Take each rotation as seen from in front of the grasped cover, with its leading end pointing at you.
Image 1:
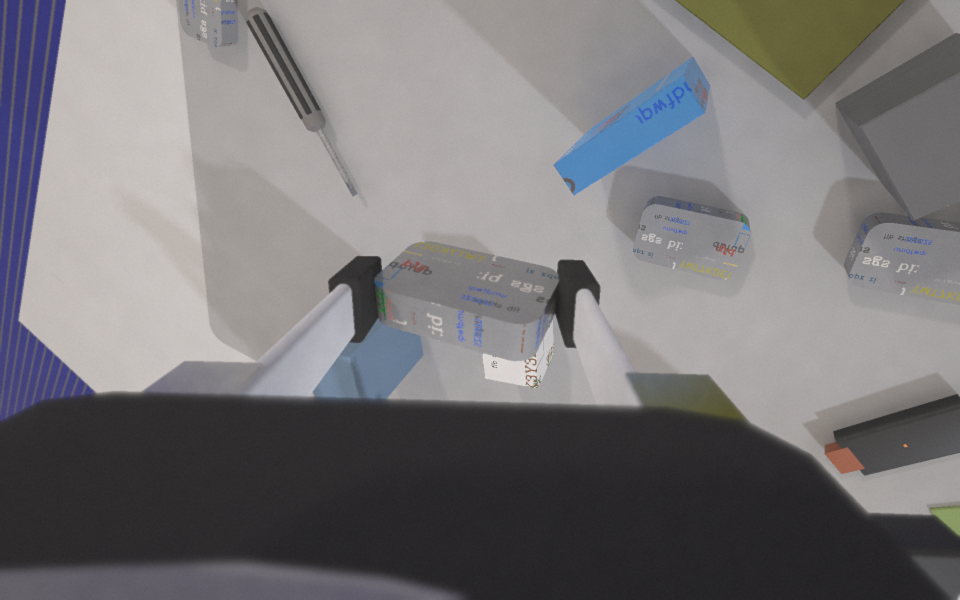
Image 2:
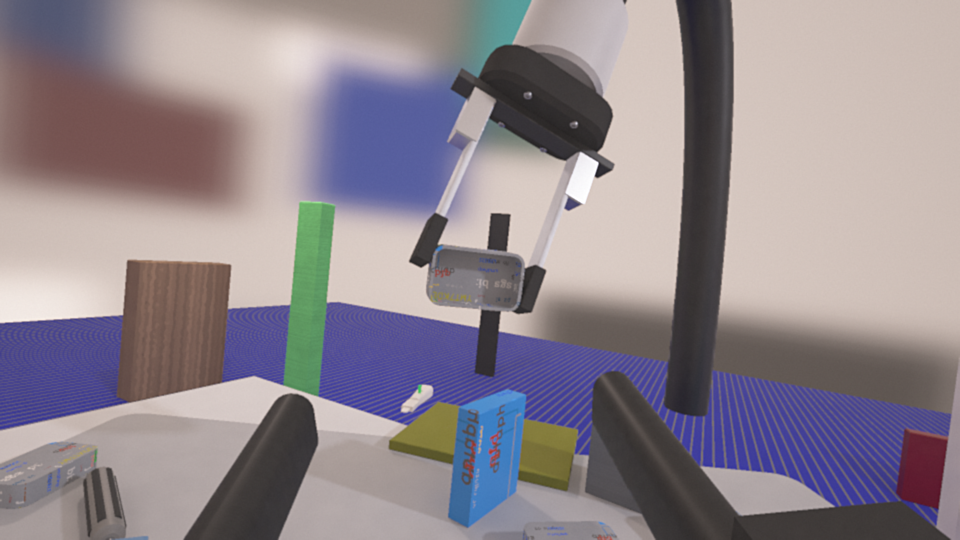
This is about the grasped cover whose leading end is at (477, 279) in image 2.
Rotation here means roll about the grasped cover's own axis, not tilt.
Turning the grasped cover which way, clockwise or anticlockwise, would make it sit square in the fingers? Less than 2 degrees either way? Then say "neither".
Clockwise
